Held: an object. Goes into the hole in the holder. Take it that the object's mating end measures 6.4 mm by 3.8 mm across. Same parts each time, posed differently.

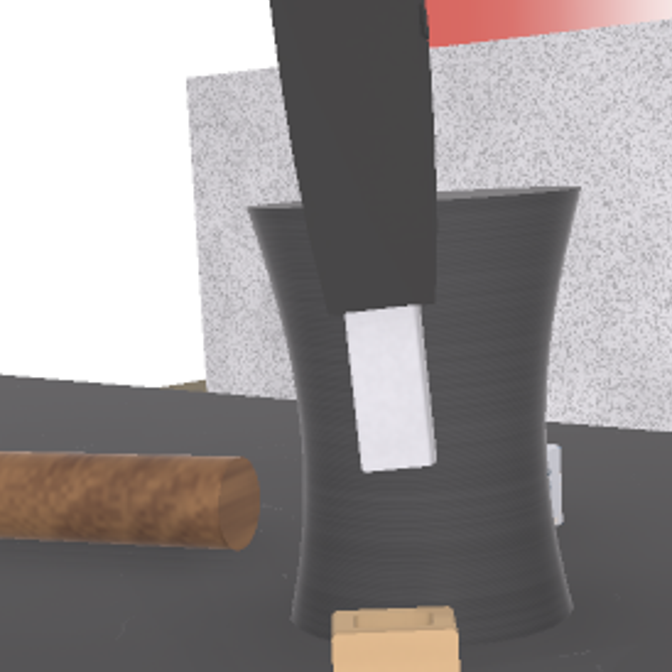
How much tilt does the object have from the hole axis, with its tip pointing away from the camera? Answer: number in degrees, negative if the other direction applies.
-6.5
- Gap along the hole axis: 14.2 mm

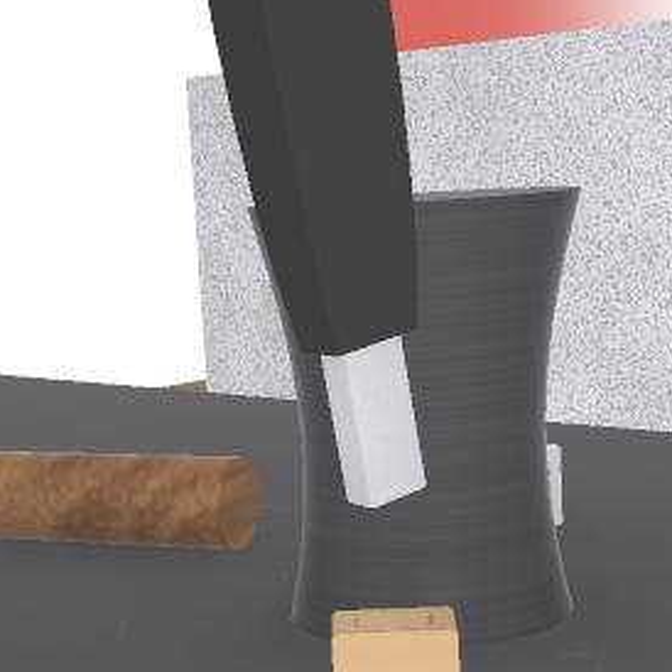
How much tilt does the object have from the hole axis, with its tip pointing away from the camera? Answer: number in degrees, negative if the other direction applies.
6.7
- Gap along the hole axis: 12.2 mm

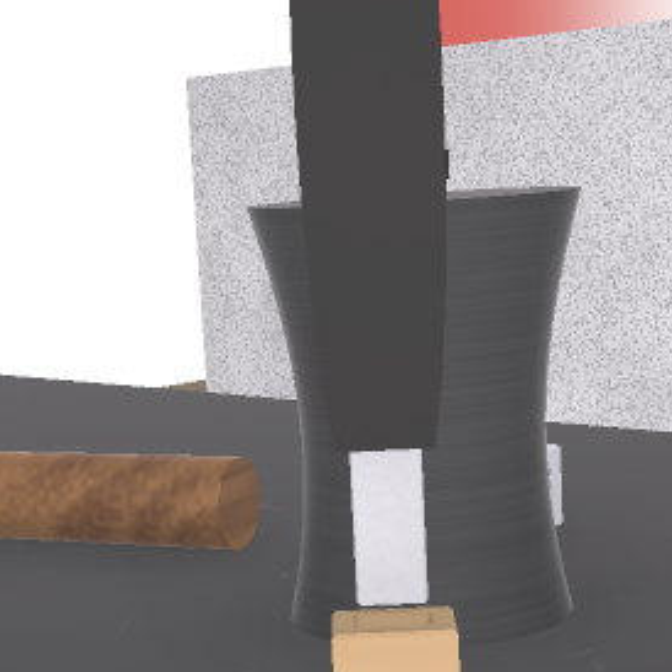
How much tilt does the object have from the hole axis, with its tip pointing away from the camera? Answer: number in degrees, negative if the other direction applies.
0.0
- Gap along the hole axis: 2.0 mm

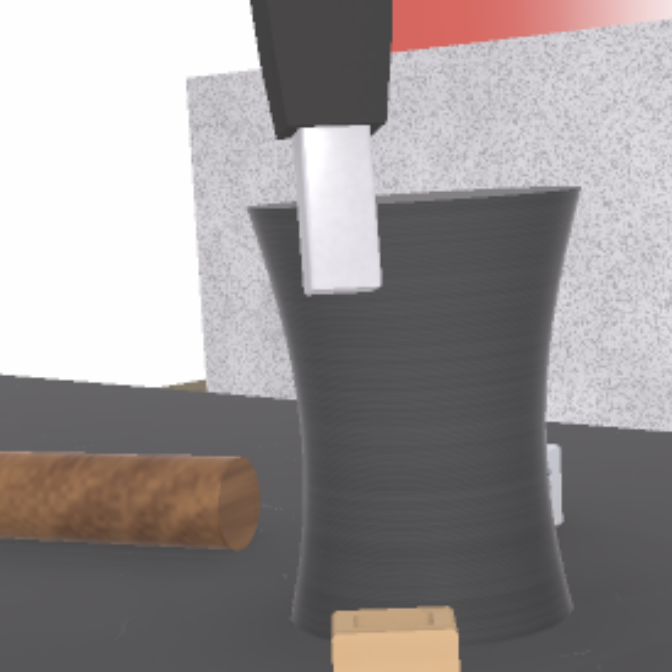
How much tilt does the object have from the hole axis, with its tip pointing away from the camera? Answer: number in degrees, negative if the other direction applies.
-11.1
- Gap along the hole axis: 30.3 mm

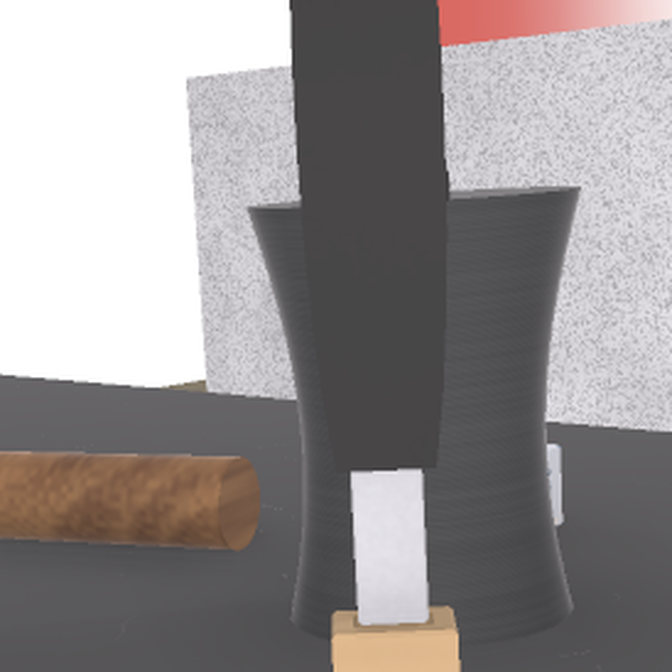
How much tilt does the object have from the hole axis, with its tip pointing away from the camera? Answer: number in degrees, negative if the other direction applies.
-0.1
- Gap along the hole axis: 0.2 mm

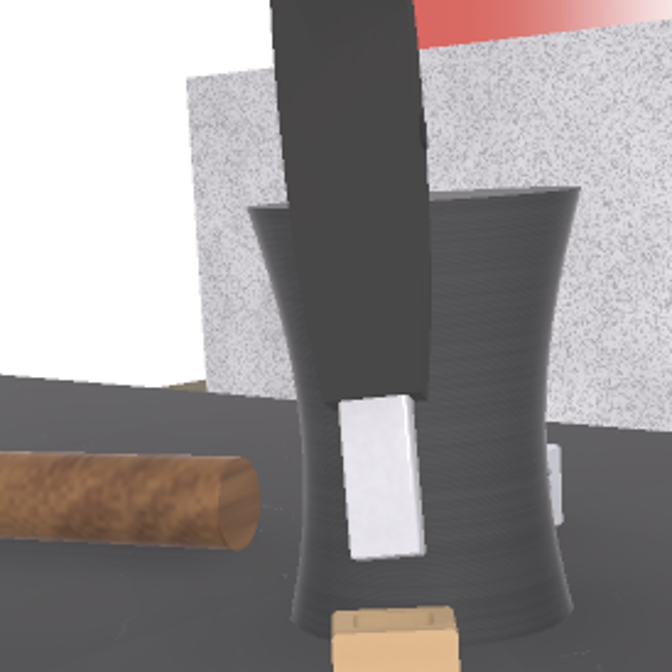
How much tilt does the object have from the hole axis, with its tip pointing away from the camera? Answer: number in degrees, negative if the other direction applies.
-17.4
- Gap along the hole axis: 6.3 mm

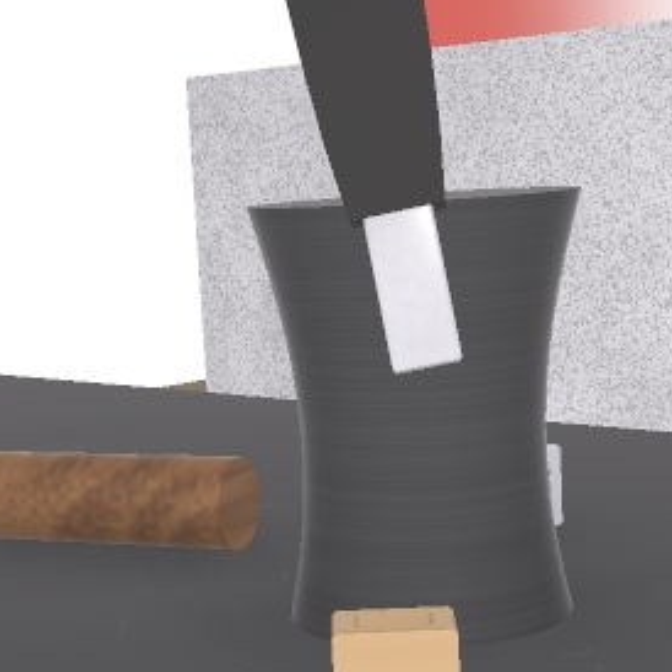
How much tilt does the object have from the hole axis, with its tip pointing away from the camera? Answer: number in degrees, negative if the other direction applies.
-10.9
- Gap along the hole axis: 22.6 mm

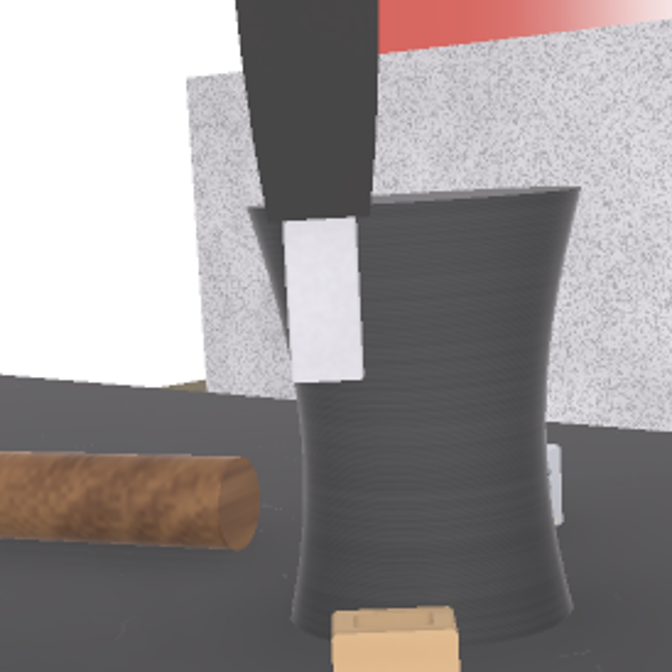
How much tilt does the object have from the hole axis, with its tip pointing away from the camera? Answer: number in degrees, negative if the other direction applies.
0.0
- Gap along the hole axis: 22.5 mm
